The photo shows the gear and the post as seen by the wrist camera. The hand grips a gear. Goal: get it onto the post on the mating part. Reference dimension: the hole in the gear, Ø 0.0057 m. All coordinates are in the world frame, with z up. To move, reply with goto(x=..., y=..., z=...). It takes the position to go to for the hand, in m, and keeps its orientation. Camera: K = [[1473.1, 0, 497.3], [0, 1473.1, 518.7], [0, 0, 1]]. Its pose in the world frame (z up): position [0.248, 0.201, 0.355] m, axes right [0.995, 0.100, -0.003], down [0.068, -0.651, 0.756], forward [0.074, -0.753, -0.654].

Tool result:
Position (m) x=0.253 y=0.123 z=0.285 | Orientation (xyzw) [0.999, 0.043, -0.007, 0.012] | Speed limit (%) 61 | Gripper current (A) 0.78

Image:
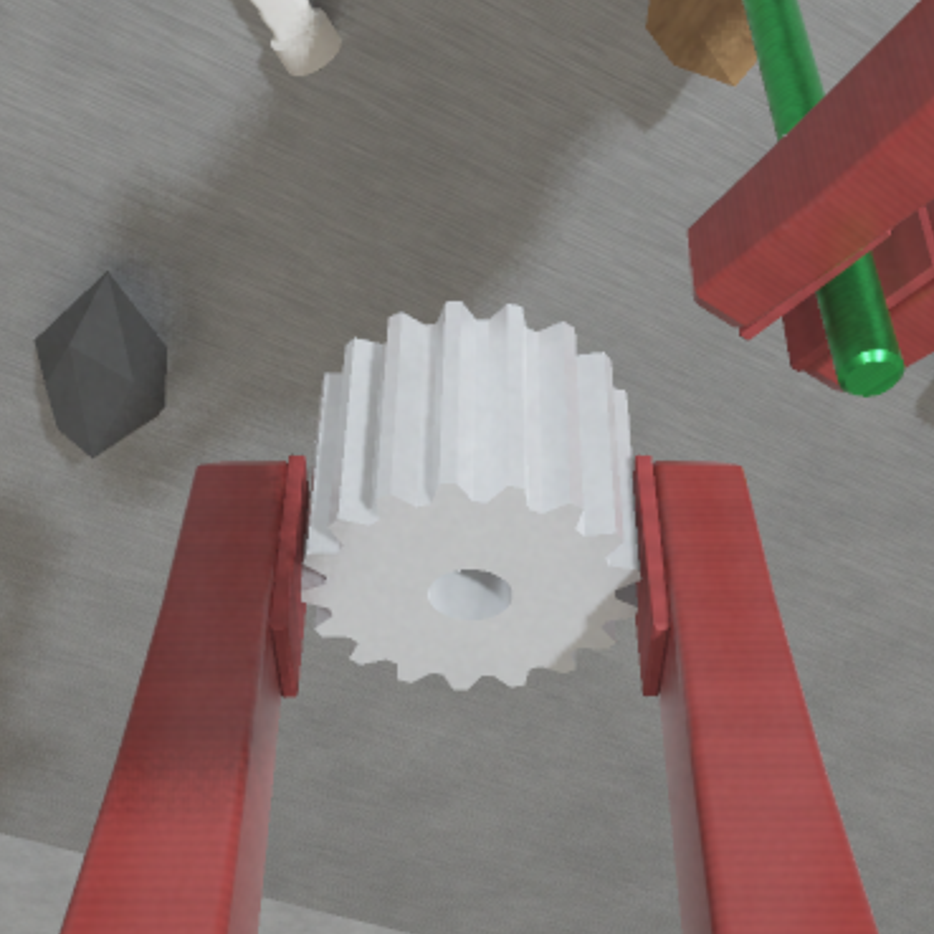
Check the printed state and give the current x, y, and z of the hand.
x=0.253 y=0.123 z=0.285

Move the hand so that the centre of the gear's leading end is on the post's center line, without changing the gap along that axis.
goto(x=0.283, y=0.126, z=0.284)
